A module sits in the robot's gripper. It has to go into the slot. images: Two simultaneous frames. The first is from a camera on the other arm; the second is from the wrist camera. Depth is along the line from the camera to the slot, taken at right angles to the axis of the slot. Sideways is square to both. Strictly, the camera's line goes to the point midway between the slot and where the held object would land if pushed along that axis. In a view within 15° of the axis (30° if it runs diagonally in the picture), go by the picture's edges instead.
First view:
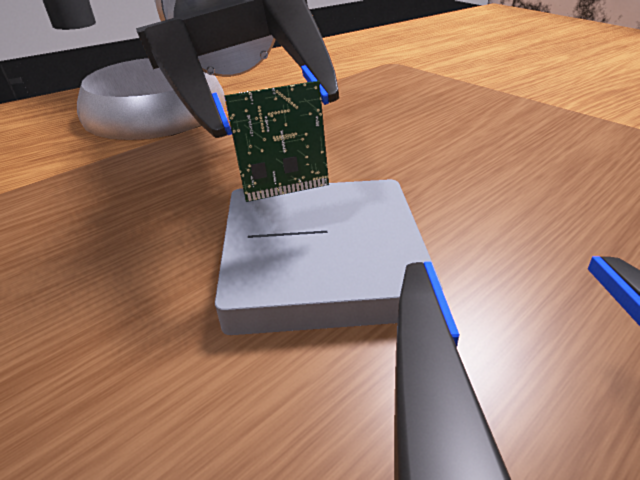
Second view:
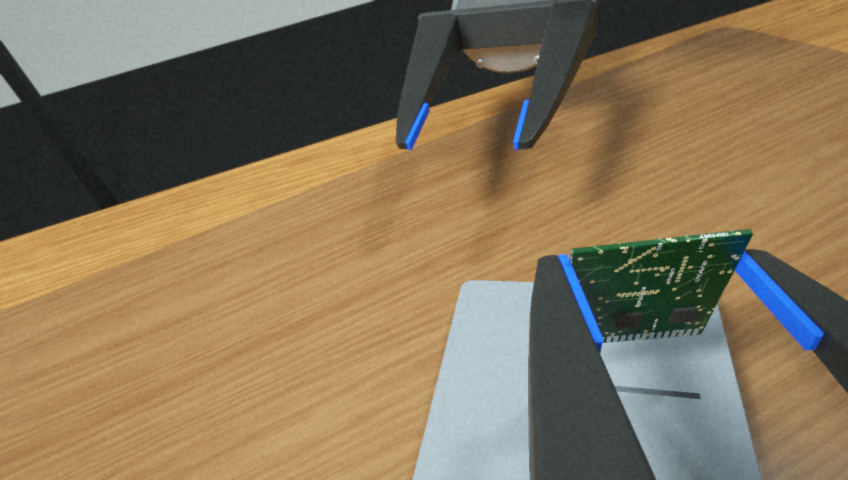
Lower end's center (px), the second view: (630, 338)

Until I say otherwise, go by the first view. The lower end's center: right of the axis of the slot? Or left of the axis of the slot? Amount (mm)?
Right, 1.7 mm

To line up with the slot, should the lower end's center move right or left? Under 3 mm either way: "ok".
ok
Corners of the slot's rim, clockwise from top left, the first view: (247, 235), (327, 230), (327, 232), (247, 238)
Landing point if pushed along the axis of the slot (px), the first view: (291, 235)

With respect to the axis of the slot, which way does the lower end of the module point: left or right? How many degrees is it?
Right, 3°

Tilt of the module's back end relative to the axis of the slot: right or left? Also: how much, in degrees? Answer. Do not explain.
Left, 3°
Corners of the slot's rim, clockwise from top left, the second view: (568, 381), (699, 393), (701, 399), (568, 386)
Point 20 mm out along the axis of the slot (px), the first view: (284, 199)
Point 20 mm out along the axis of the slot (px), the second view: (636, 351)
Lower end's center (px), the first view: (288, 193)
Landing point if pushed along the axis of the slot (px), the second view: (625, 385)
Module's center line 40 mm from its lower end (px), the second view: (655, 255)
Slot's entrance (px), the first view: (287, 234)

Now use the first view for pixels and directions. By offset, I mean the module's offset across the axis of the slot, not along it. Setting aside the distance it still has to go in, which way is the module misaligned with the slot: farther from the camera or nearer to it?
Nearer
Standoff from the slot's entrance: 24.3 mm

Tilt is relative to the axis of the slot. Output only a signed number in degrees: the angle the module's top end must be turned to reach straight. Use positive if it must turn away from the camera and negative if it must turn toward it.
-10

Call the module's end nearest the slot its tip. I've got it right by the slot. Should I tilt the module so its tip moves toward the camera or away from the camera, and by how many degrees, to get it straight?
Tip away from the camera, 10°

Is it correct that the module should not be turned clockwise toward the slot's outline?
No

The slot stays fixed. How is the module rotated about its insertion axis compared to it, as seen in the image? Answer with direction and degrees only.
counterclockwise 13 degrees
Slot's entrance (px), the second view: (631, 390)
